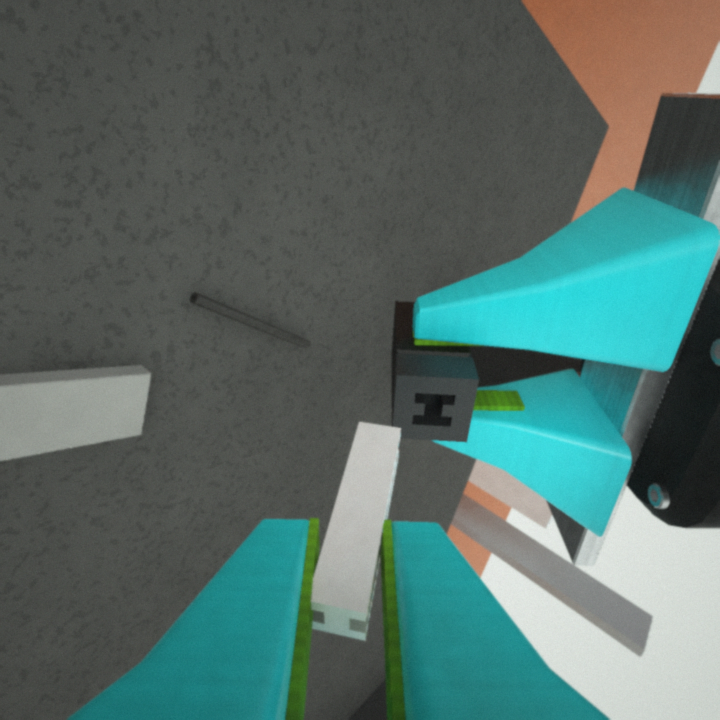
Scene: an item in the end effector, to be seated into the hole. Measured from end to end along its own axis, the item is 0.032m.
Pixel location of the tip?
(379, 439)

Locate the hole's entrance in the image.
(433, 410)

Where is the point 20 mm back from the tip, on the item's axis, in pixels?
(356, 537)

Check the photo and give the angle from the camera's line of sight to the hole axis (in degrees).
37

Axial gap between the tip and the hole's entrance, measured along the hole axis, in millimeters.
9.9 mm

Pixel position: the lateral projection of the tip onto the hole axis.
(437, 443)

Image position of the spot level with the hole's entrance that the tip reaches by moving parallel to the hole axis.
(380, 407)

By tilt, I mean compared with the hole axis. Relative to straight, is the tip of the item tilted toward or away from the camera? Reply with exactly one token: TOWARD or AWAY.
TOWARD

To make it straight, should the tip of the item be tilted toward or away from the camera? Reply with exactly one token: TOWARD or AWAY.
AWAY

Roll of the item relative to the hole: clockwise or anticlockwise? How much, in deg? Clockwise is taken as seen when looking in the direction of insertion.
0 degrees

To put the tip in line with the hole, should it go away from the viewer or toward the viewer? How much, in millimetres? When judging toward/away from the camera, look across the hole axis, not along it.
1.3 mm away

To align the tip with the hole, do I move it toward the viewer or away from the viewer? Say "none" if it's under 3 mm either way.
none

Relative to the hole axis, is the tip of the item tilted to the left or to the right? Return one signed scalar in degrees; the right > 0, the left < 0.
+9

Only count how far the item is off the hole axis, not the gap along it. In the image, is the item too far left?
Yes

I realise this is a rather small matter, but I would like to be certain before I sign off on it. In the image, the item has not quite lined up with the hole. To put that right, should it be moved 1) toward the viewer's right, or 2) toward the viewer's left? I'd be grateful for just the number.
1
